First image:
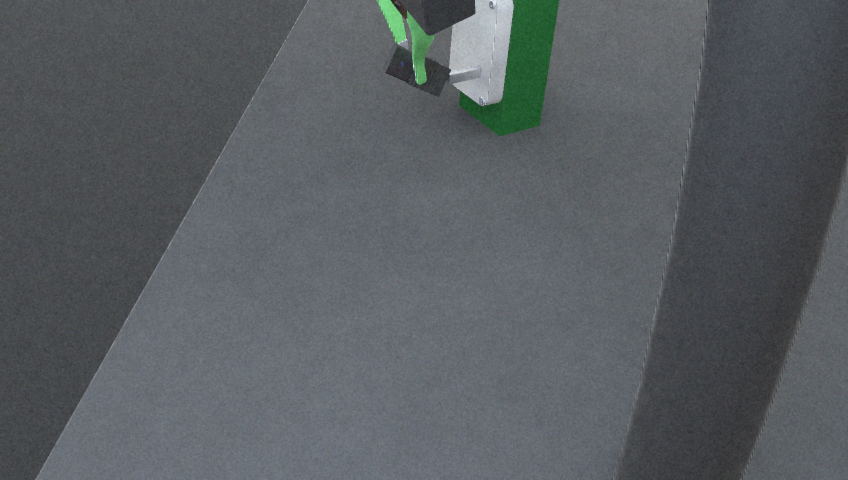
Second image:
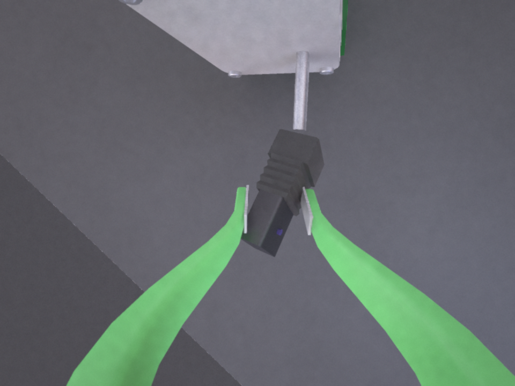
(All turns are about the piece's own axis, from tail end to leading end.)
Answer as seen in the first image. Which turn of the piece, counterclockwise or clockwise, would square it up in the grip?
clockwise

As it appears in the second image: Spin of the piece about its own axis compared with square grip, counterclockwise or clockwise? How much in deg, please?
counterclockwise, 20°

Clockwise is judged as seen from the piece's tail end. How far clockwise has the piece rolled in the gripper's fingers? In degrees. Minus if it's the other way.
-20

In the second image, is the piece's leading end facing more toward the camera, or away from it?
away

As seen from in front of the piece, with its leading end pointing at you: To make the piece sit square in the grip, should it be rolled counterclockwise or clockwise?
counterclockwise
